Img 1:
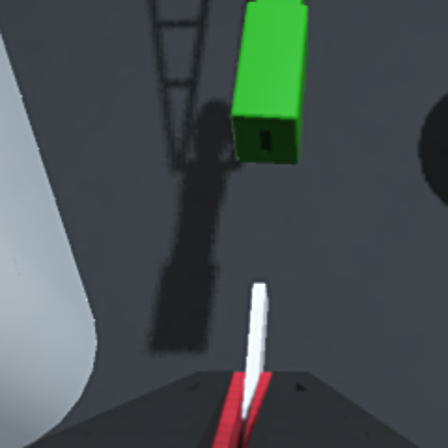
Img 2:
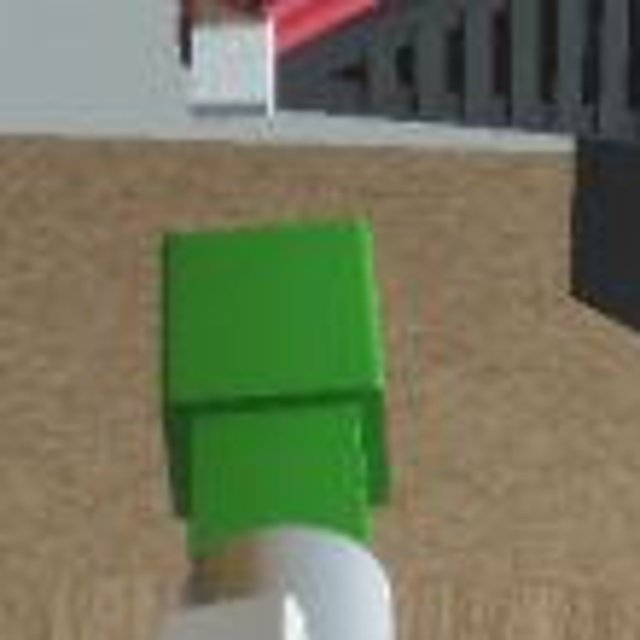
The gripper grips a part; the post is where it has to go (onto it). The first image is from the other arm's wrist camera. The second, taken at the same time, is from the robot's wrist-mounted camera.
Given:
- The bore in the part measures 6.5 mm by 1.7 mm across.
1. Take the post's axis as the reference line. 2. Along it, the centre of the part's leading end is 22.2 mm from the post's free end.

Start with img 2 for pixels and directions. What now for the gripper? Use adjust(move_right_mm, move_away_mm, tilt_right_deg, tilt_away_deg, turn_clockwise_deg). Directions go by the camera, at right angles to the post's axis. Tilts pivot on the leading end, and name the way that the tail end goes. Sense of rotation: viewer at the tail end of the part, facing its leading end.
adjust(-3.0, -0.5, -2, 2, 2)
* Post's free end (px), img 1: (261, 293)
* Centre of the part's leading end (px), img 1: (265, 141)
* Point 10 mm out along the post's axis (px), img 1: (266, 225)
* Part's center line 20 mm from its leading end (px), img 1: (277, 34)
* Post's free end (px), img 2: (231, 109)
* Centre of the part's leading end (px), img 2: (268, 281)
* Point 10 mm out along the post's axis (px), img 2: (229, 180)
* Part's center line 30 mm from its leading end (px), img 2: (281, 541)
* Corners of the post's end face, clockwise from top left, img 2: (189, 103), (271, 100), (272, 116), (191, 119)
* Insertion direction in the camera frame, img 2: [0.04, -0.63, 0.78]
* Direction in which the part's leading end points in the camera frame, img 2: [0.01, -0.60, 0.80]
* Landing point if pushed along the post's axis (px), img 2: (269, 116)
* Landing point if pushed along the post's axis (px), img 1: (254, 284)
